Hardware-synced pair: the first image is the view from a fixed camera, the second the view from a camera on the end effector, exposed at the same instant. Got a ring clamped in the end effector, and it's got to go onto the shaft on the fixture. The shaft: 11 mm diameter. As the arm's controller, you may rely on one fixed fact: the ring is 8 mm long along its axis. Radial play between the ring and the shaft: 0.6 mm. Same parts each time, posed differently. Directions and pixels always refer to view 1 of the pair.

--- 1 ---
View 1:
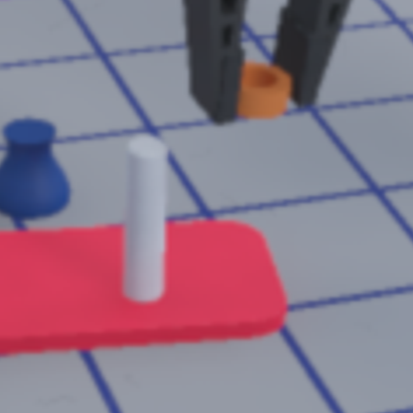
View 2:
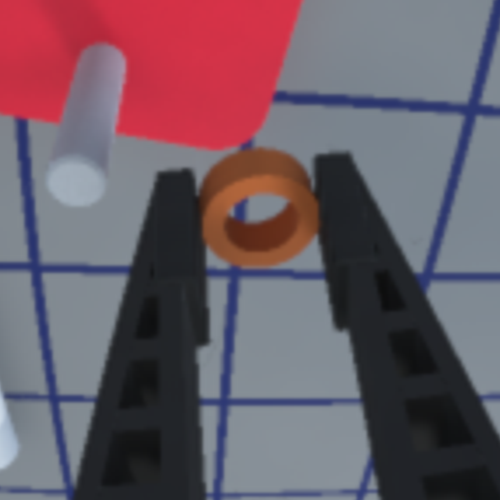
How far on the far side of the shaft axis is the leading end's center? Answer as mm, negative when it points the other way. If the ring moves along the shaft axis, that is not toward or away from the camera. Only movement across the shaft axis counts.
14.2
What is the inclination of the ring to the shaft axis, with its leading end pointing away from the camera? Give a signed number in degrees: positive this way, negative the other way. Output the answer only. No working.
0
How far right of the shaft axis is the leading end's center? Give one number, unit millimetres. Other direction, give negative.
28.2
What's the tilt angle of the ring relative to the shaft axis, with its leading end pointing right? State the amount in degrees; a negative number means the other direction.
-4
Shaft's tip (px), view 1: (147, 144)
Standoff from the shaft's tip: 6.6 mm

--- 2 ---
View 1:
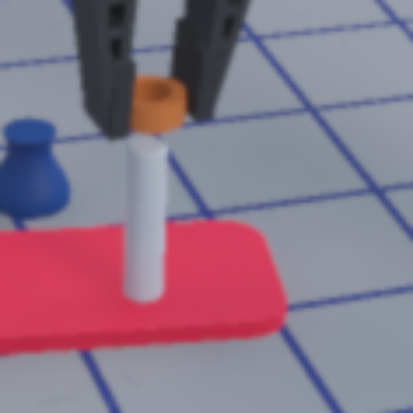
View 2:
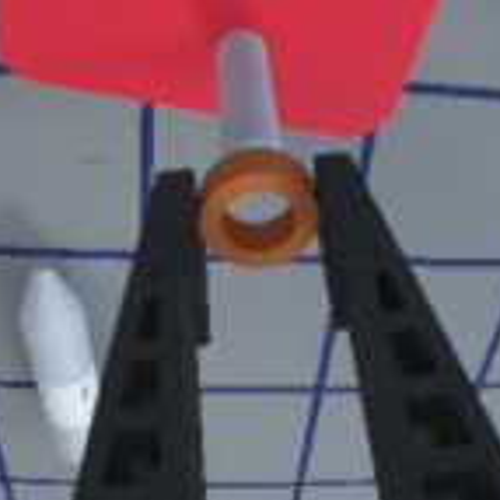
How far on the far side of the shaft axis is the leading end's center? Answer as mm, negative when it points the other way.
-0.1
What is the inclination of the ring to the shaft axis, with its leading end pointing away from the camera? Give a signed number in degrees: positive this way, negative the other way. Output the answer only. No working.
0
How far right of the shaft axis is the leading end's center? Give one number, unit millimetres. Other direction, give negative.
0.2
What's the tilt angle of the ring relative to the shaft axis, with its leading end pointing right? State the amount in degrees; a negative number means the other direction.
0
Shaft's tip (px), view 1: (147, 144)
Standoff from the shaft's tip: 8.3 mm

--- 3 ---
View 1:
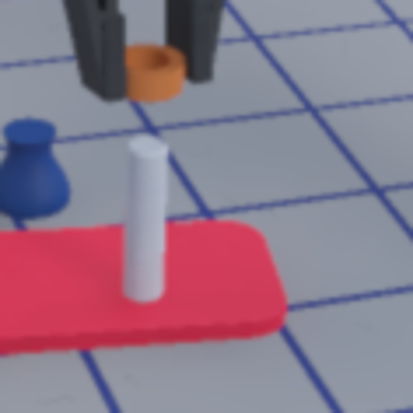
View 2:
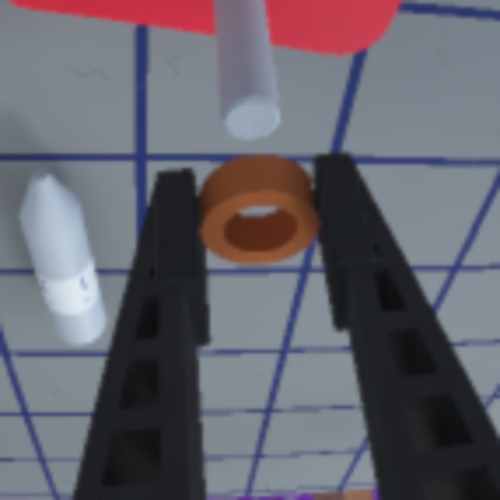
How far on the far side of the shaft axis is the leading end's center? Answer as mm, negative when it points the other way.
0.2
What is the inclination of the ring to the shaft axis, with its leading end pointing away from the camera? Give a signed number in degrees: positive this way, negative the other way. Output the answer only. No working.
0
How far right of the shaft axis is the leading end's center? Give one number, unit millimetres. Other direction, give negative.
-0.5
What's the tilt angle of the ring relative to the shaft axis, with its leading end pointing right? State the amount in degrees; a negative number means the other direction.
0
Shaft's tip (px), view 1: (147, 144)
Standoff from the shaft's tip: 17.6 mm

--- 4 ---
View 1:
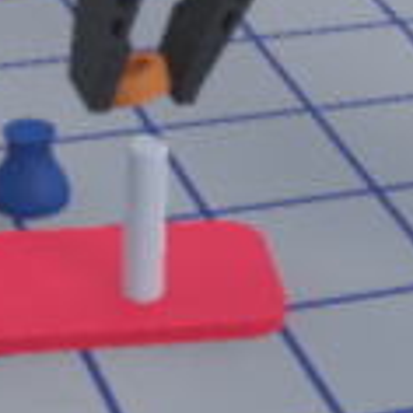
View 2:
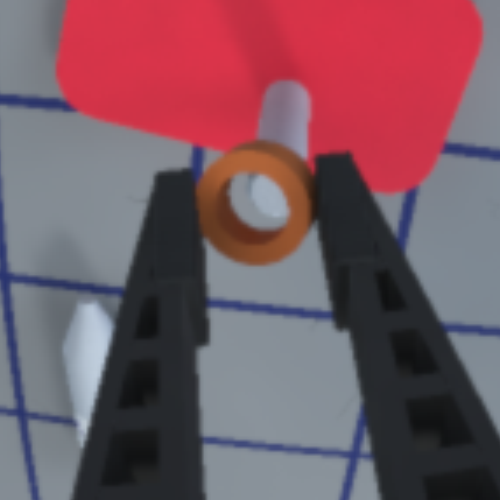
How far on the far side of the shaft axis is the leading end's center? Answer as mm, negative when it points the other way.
5.2
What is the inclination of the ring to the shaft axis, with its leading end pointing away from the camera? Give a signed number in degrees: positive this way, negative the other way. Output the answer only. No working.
-6
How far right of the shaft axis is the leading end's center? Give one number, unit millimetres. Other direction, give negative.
-3.6
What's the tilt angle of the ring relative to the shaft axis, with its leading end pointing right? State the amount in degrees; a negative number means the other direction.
15
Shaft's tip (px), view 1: (147, 144)
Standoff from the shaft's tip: 12.8 mm

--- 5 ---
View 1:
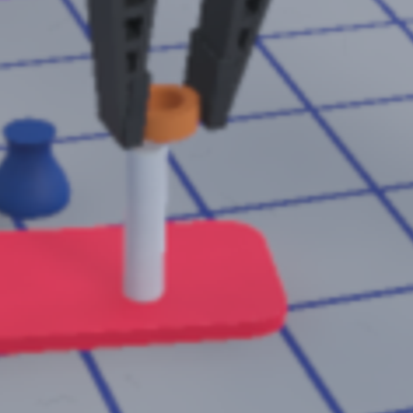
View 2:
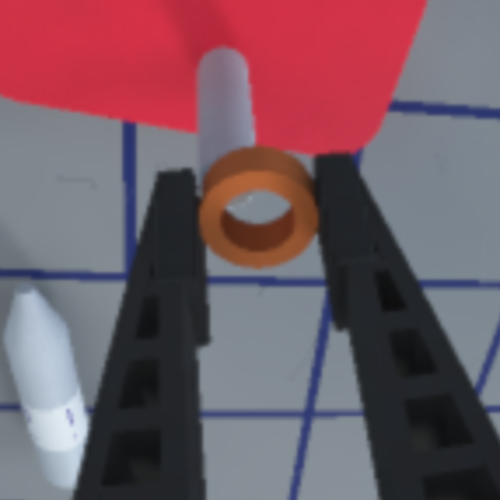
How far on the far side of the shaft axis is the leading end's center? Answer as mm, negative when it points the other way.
2.6
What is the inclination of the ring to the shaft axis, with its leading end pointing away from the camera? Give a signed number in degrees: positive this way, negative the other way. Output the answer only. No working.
1
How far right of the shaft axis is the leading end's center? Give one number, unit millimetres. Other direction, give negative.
4.1
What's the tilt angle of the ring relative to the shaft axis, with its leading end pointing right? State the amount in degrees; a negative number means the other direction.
3
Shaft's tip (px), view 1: (147, 144)
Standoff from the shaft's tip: 4.5 mm

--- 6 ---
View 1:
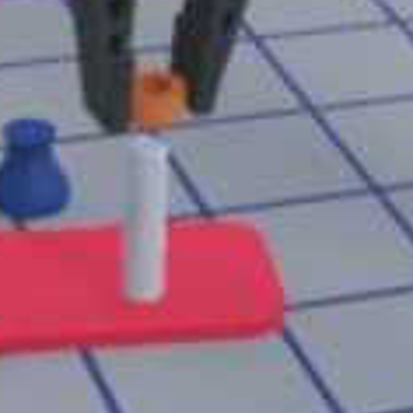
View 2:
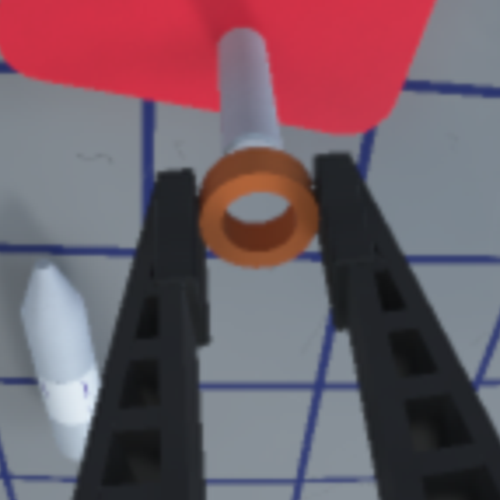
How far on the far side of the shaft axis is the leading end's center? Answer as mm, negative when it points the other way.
0.0
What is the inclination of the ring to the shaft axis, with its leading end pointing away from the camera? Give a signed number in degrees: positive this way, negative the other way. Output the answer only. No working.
0
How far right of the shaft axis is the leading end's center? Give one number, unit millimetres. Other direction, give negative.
0.0
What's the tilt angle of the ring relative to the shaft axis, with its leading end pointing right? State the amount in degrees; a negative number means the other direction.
0
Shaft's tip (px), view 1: (147, 144)
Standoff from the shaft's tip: 9.9 mm
